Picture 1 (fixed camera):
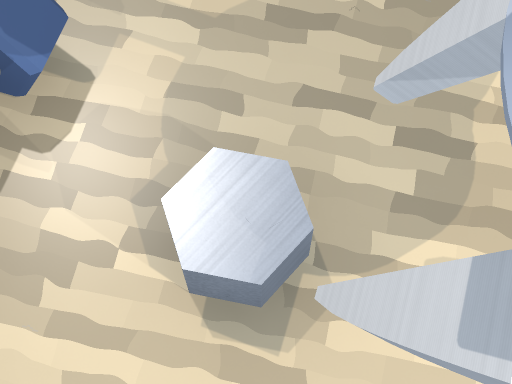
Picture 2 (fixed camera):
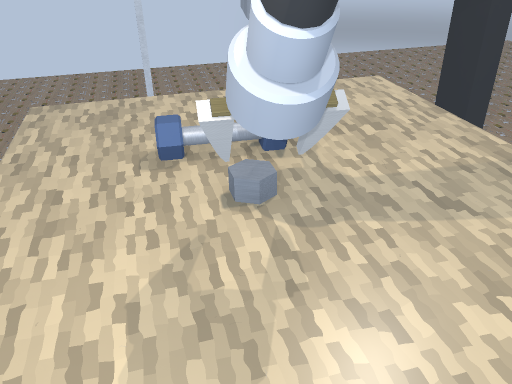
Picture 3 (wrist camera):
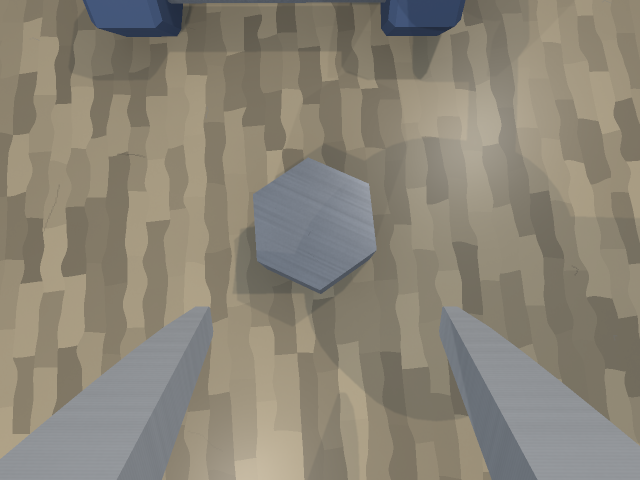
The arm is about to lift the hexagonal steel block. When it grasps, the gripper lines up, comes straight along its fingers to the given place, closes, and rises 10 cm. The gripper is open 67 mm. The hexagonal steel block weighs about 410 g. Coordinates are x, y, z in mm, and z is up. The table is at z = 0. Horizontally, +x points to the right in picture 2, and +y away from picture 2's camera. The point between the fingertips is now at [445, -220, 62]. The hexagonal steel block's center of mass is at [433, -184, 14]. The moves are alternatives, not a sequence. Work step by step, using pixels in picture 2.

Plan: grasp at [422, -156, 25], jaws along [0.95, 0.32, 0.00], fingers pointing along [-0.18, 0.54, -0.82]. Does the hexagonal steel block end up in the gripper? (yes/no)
Open fingertips: [213, 165] and [270, 156]
Their height above the table: 25 mm
Way in: clear.
The fingers overlap it by 7 mm from their tips.
They meet a corner or a slope.
That's too steep for friction to hold.
Answer: no

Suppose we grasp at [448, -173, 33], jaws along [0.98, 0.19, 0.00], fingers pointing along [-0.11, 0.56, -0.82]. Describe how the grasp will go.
Open fingertips: [234, 163] and [295, 157]
Their height above the table: 33 mm
Way in: clear.
Between the pads: nothing. They close 3 mm short of it.
Answer: The fingers miss it, and close on air.

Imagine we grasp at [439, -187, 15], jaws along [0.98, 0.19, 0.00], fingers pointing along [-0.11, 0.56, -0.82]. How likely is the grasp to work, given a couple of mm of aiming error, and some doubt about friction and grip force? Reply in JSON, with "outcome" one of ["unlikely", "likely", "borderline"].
Open fingertips: [226, 185] and [287, 178]
Their height above the table: 15 mm
Way in: clear.
The fingers overlap it by 20 mm from their tips.
Width at the pads: 47 mm
Once gripped, the pads press on it head-on.
Weight: about 410 g
Center of mass: [252, 180]
The pads can hold that.
Answer: {"outcome": "likely"}

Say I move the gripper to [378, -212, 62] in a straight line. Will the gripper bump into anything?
Path of the gripper's tip: [263, 153] to [193, 151]
Height above the table: 62 mm to 62 mm
Nothing is in the way.
Answer: No

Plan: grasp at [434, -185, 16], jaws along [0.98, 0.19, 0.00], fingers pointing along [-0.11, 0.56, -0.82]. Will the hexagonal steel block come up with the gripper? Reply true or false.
Open fingertips: [221, 182] and [283, 175]
Their height above the table: 16 mm
Way in: clear.
The fingers overlap it by 17 mm from their tips.
Width at the pads: 47 mm
Once gripped, the pads press on it head-on.
Weight: about 410 g
Center of mass: [252, 180]
The pads can hold that.
Answer: true
